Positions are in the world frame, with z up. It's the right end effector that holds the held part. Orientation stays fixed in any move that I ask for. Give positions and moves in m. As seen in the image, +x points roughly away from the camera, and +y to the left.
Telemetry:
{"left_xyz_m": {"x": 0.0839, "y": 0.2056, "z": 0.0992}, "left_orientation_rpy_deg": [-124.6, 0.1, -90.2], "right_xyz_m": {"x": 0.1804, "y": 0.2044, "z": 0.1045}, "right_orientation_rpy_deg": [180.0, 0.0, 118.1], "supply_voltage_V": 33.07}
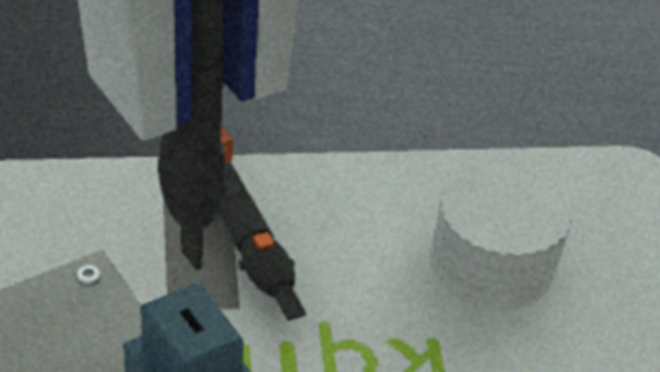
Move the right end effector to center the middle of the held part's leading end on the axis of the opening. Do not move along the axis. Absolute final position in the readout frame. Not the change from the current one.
{"x": 0.1804, "y": 0.2044, "z": 0.1045}

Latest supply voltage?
33.07 V
